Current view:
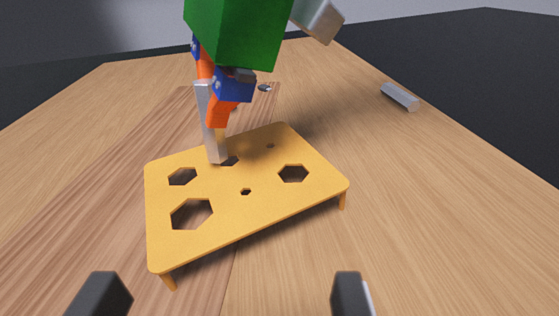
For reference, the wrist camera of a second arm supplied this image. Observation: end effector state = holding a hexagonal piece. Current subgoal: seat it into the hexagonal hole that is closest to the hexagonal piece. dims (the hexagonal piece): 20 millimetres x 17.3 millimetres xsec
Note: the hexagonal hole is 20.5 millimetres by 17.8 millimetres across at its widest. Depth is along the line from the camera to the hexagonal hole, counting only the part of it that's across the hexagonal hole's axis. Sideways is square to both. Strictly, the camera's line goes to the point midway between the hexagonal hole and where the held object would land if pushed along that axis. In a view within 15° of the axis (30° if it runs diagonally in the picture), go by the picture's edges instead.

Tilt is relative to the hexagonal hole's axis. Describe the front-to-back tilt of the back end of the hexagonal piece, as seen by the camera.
Leaning away from the camera
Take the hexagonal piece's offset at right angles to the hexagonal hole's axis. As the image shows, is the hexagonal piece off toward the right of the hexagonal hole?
No
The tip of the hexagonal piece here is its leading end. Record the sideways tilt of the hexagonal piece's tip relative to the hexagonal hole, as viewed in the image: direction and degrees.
Left, 6.4°
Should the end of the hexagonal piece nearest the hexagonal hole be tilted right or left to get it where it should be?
right
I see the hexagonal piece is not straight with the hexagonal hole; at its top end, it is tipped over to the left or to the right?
It is tipped to the right.
